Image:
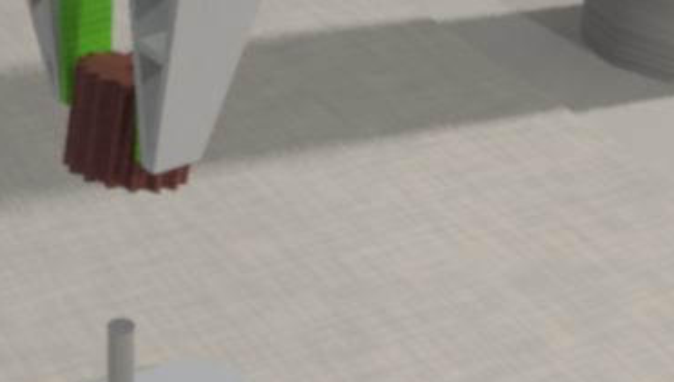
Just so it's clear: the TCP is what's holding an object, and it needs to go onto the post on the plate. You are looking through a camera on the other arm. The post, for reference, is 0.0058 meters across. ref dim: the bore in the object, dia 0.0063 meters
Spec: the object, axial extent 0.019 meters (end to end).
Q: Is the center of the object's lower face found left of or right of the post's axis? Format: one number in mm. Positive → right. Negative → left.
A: 1
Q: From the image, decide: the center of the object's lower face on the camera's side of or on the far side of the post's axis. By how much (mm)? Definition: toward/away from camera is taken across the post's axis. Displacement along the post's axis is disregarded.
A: Far side, 1 mm
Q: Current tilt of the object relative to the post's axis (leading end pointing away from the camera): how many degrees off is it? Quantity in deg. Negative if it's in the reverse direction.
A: -11
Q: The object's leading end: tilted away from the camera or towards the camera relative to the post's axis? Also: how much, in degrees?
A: Towards, 11°
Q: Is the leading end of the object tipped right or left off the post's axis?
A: Left
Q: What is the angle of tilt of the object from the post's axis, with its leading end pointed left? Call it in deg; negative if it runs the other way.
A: 8
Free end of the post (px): [121, 326]
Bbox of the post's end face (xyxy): [107, 318, 135, 334]
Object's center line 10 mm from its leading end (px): [133, 118]
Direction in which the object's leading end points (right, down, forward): [-0.14, 0.86, 0.49]
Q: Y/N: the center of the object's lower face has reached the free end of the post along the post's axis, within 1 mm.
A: No
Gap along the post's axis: 36 mm
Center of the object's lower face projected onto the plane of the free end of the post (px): [124, 324]
